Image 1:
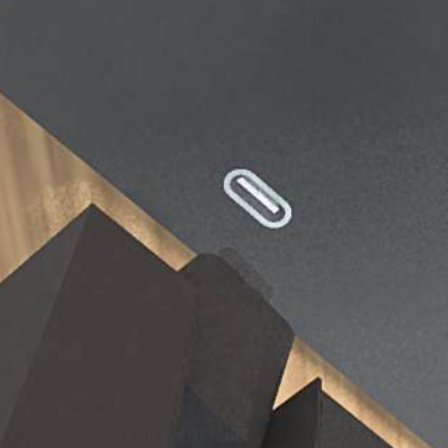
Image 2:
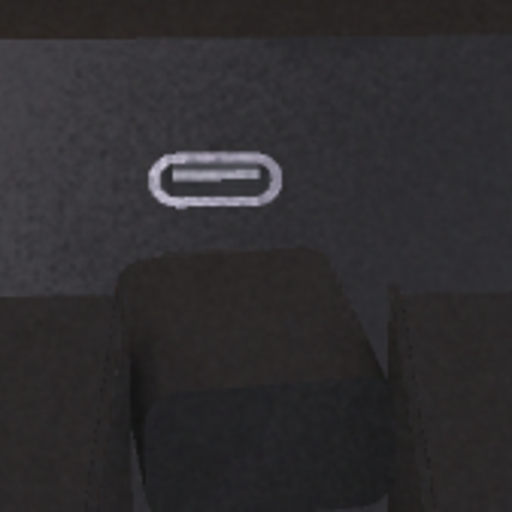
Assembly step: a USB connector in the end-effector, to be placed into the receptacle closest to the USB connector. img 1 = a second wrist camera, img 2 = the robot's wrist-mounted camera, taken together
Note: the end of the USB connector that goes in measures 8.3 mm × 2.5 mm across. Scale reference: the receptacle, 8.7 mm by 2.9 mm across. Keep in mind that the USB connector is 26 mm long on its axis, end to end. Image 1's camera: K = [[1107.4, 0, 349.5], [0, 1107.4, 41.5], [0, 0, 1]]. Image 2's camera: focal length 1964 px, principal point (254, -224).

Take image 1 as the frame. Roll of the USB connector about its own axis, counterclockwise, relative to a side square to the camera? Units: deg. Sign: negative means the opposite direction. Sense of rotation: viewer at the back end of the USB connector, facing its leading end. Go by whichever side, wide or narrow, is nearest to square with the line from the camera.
-26
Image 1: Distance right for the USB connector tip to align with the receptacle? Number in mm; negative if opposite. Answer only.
0.6
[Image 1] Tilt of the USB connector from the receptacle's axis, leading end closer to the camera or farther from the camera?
Farther
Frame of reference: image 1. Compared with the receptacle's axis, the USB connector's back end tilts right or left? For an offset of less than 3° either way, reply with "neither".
Left
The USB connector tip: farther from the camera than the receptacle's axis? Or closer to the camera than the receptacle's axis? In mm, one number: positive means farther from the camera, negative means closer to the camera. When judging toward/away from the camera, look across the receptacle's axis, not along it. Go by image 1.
0.7
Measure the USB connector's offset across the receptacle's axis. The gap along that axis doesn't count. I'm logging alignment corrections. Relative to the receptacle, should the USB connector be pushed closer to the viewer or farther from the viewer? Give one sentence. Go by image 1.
It should be pushed closer to the viewer.
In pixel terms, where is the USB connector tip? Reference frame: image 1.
(246, 273)
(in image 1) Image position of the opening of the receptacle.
(257, 198)
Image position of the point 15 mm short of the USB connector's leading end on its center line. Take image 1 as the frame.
(213, 353)
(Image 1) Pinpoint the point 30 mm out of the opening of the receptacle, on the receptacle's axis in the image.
(244, 354)
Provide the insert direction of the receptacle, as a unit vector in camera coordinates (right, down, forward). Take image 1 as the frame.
[-0.03, -0.40, 0.92]
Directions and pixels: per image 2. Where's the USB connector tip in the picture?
(211, 264)
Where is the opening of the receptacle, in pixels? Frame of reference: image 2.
(215, 179)
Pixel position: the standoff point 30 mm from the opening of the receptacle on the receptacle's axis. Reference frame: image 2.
(207, 394)
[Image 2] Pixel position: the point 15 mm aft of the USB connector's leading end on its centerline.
(242, 360)
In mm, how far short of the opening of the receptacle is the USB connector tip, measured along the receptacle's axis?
15.1 mm
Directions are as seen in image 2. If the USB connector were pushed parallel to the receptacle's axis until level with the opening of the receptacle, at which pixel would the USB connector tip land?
(215, 168)
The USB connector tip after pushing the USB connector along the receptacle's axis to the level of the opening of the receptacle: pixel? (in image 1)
(252, 202)
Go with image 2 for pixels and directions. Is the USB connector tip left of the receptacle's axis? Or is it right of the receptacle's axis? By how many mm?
0.1 mm left
